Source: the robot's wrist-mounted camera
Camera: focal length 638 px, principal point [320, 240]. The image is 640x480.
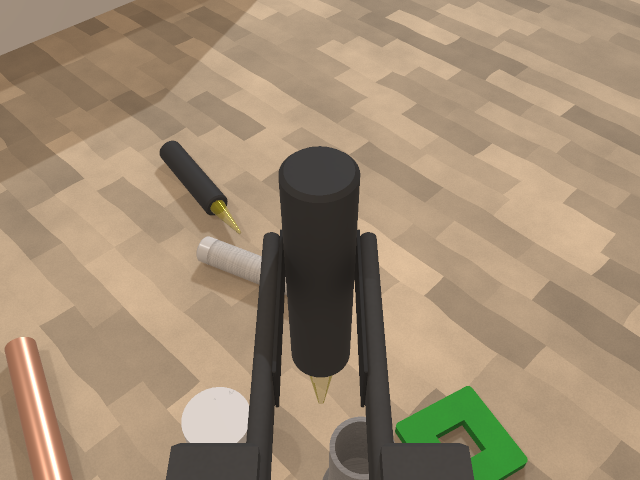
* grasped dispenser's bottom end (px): [321, 401]
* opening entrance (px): [362, 447]
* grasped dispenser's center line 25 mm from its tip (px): [320, 358]
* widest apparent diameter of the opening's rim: 55 px
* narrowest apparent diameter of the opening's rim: 52 px
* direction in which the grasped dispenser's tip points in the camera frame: [0.01, 0.66, 0.75]
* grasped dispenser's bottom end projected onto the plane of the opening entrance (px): [321, 428]

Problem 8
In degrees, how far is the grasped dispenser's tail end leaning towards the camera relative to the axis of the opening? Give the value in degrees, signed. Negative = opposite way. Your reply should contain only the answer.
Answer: 1

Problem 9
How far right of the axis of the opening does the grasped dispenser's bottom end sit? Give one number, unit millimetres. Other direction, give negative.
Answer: -13

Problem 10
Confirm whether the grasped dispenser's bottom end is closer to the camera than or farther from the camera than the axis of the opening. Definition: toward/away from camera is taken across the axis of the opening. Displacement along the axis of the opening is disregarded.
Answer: farther
